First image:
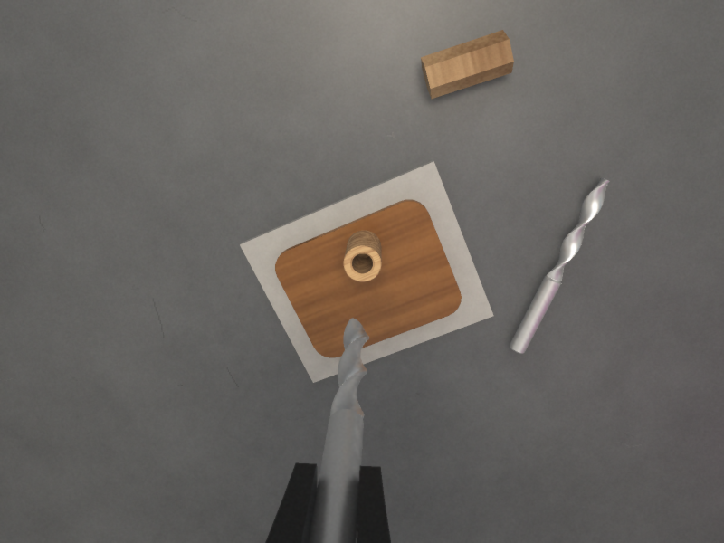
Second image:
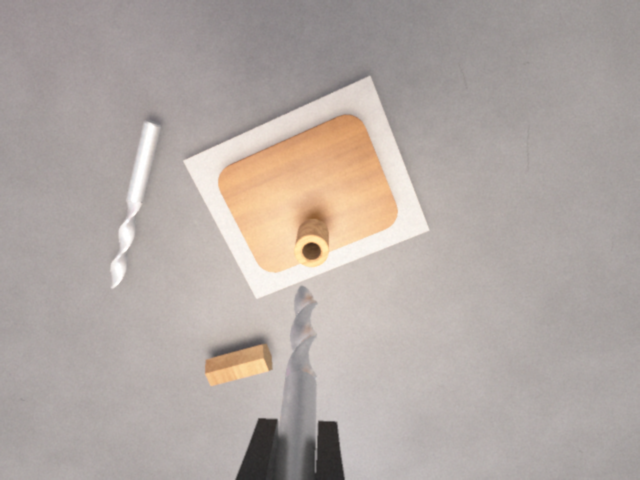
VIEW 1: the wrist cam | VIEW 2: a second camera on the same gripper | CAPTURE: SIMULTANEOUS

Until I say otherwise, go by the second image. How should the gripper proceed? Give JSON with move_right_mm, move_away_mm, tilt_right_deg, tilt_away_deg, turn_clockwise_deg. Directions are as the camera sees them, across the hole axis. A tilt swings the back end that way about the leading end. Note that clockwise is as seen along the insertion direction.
{"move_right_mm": 0.5, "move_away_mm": 4.6, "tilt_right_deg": -1, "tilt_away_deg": 0, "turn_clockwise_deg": 0}
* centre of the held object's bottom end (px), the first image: [357, 328]
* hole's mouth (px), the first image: [362, 264]
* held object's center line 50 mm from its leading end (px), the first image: [348, 406]
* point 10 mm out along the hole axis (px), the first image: [361, 271]
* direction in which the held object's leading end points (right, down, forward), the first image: [0.04, -0.33, 0.94]
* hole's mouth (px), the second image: [311, 251]
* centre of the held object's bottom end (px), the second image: [306, 294]
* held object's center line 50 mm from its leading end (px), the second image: [301, 368]
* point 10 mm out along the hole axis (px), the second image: [310, 258]
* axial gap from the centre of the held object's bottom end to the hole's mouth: 60.1 mm
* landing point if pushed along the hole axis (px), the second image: [311, 243]
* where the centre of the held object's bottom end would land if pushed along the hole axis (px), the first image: [362, 273]
